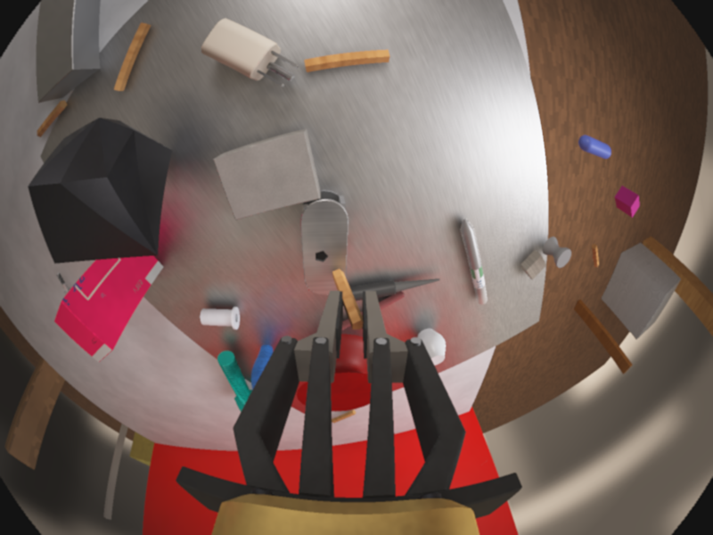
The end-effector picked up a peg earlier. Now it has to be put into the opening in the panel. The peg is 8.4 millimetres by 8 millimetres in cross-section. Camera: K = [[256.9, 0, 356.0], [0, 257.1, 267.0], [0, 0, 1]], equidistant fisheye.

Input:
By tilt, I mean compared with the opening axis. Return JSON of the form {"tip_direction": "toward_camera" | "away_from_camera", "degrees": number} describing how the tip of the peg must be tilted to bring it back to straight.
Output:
{"tip_direction": "away_from_camera", "degrees": 3}
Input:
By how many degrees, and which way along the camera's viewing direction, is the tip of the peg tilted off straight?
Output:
3° toward the camera
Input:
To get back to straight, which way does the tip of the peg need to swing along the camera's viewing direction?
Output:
Away from the camera
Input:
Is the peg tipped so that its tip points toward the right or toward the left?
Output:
Its tip points toward the left.
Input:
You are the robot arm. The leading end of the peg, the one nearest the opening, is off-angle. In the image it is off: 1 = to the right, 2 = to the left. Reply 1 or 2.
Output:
2
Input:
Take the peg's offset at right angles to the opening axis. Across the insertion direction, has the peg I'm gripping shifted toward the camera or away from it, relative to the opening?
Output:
It has shifted away from the camera.
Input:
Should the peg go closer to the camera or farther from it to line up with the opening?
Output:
Closer
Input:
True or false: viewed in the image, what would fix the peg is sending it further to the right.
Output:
False
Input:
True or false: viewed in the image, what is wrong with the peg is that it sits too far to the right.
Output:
True
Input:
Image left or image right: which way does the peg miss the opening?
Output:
Image right
